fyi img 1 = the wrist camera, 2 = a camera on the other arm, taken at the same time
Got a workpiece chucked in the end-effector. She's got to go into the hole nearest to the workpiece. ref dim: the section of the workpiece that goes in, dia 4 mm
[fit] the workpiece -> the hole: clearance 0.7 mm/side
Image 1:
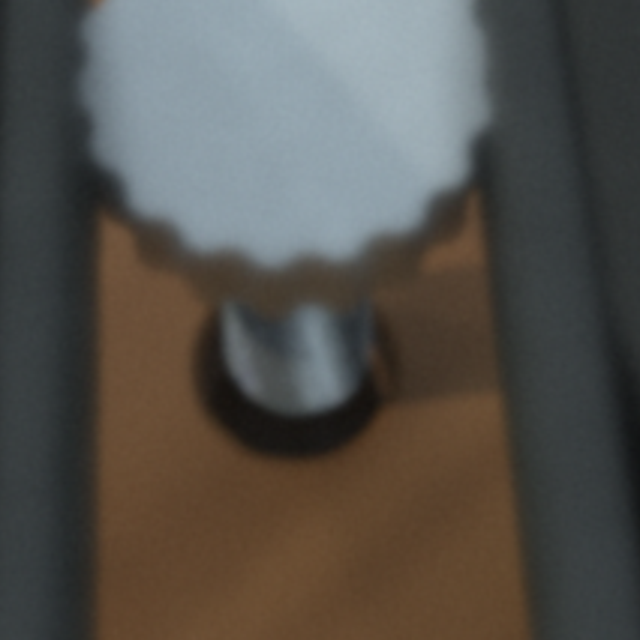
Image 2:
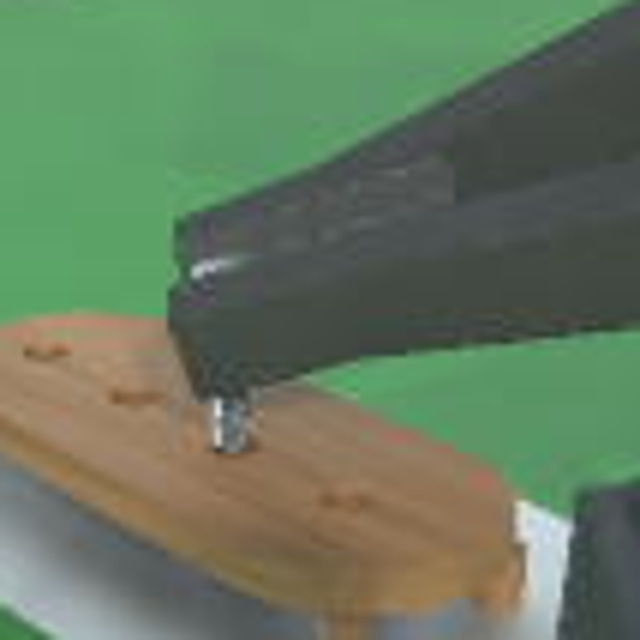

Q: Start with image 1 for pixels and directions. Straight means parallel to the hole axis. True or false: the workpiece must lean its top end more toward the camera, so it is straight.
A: False
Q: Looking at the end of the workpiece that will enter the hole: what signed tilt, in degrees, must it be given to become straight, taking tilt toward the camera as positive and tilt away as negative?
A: 2°
